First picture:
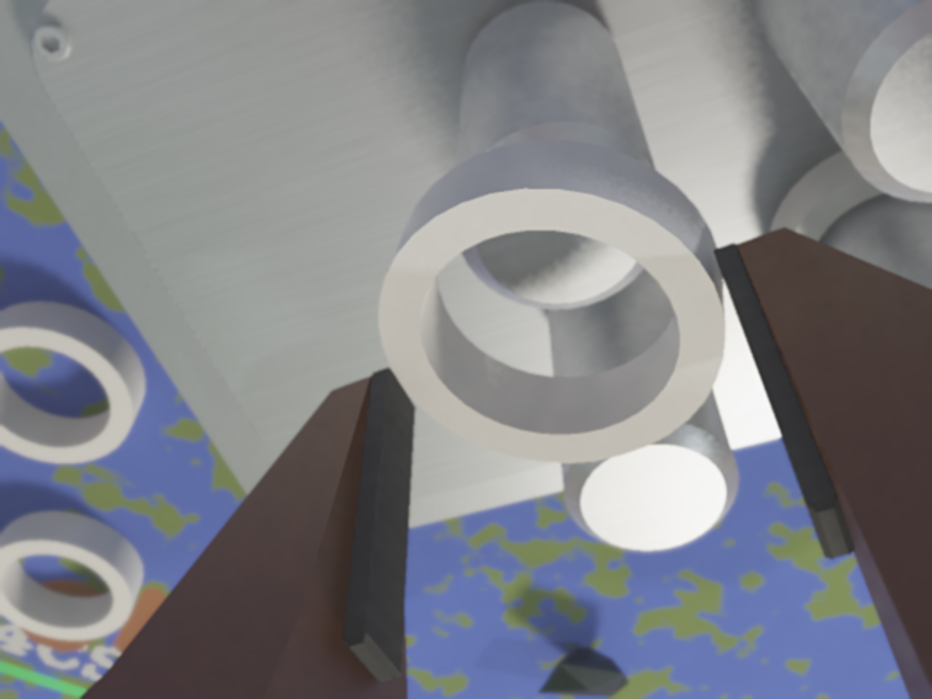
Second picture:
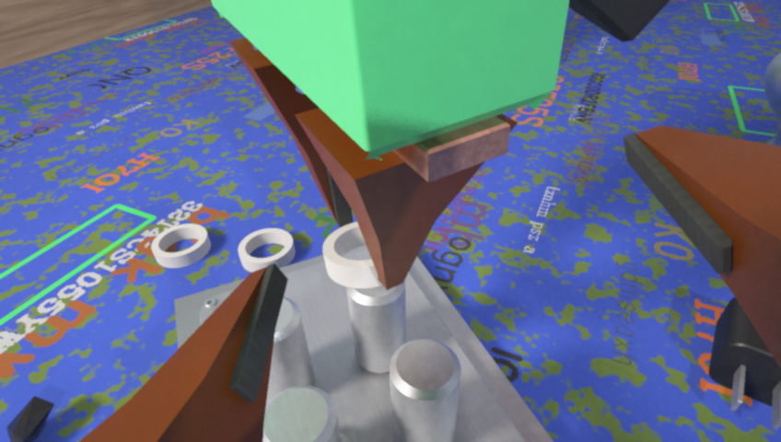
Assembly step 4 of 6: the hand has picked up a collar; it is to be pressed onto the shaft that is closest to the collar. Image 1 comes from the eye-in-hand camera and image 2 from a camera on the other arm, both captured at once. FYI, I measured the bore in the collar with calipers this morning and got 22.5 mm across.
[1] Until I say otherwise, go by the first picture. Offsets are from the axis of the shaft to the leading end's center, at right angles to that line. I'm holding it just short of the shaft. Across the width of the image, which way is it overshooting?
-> To the left.
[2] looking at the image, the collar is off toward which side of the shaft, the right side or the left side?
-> the left side
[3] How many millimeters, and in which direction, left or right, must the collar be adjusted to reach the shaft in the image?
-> 0.9 mm, right
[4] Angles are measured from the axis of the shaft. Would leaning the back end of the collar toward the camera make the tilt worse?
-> No
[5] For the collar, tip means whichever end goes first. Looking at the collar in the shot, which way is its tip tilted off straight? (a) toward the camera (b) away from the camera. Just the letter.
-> a
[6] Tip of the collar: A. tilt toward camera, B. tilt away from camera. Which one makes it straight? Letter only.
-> B
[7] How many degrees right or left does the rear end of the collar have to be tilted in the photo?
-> 9° right.
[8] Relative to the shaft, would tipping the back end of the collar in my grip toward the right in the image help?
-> Yes
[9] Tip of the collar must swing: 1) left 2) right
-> 1
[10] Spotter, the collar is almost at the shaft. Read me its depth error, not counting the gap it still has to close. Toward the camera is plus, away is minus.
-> -1.2 mm
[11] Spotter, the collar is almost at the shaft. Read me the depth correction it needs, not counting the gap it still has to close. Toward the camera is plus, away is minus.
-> +1.2 mm
